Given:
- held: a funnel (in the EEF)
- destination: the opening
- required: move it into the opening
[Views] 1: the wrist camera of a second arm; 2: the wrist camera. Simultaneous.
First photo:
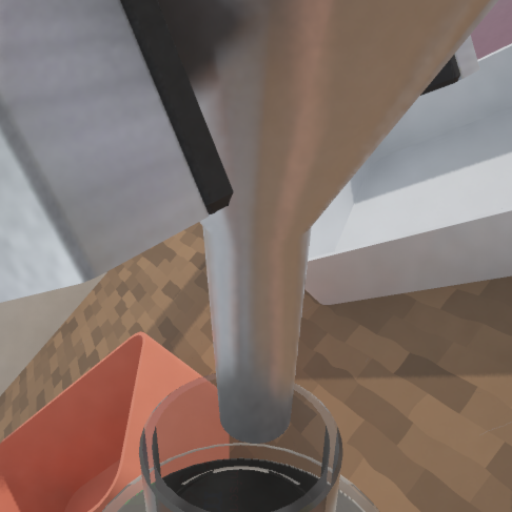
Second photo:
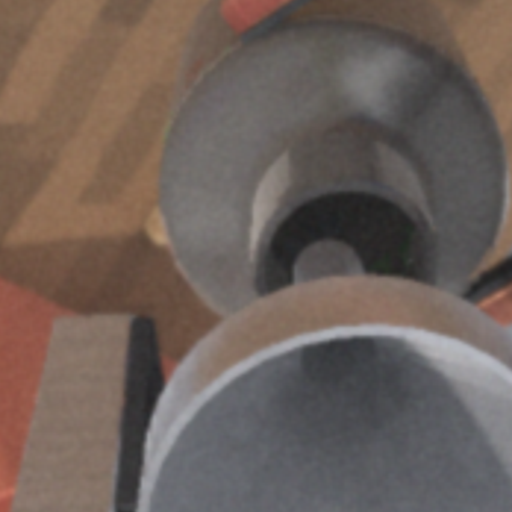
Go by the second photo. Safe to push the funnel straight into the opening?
Yes. It's lined up and straight, so slide it straight in.
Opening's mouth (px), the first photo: [240, 436]
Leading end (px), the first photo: [255, 415]
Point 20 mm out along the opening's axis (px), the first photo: [240, 276]
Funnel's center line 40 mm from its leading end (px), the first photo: [258, 15]
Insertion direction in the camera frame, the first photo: [0.00, 0.87, 0.49]
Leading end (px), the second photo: [327, 271]
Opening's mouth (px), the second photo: [347, 268]
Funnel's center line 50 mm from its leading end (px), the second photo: [359, 502]
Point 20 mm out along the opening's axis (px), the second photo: [357, 342]
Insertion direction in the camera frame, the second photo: [-0.11, -0.26, 0.96]
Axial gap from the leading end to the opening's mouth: 1 mm
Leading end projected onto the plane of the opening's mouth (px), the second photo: [327, 267]
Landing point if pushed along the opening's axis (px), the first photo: [254, 424]
